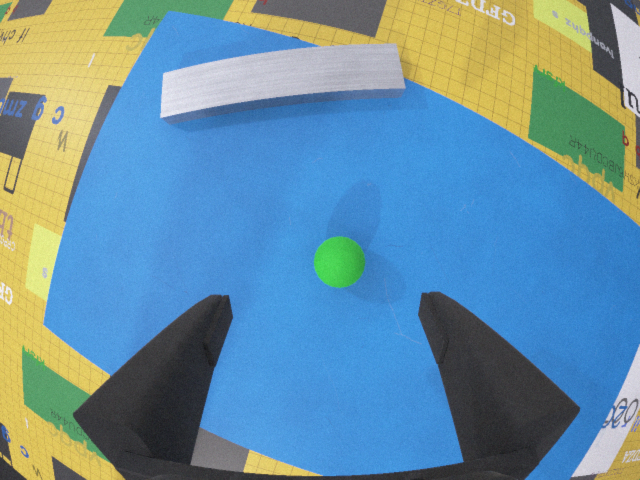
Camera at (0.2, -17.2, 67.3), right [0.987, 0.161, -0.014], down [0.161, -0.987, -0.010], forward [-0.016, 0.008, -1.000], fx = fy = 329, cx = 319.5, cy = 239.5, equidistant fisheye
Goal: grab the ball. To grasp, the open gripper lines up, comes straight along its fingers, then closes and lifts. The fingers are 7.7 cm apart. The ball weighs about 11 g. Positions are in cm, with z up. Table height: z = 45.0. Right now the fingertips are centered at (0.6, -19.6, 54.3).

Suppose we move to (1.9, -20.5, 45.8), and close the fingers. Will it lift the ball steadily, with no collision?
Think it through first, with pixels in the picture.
Open fingertips: (283, 298) and (398, 296)
Their height above the table: 0.8 cm
Way in: clear.
Between the pads: nothing. They close 0.4 cm to the side of it.
Answer: No
